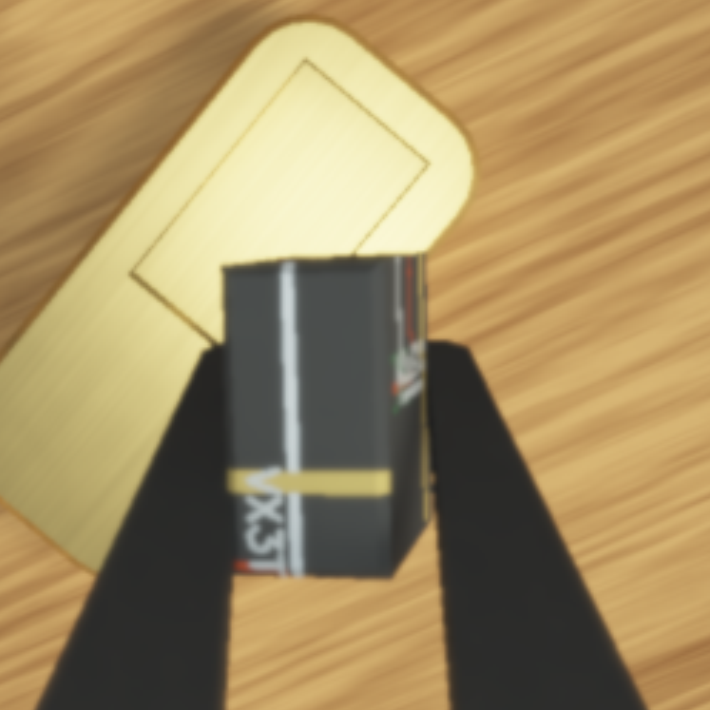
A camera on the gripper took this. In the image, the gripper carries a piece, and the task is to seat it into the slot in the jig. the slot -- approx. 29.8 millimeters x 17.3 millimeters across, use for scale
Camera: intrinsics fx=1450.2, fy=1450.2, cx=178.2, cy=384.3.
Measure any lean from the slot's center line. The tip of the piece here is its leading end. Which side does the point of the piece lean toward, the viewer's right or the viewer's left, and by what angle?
The viewer's right, 13°
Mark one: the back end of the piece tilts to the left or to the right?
left
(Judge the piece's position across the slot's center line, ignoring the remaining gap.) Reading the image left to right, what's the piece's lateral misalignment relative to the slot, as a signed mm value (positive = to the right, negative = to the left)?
+9 mm
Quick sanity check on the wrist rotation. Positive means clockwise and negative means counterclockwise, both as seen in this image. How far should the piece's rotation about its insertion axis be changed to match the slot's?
42°
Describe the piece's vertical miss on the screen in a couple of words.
Too far down
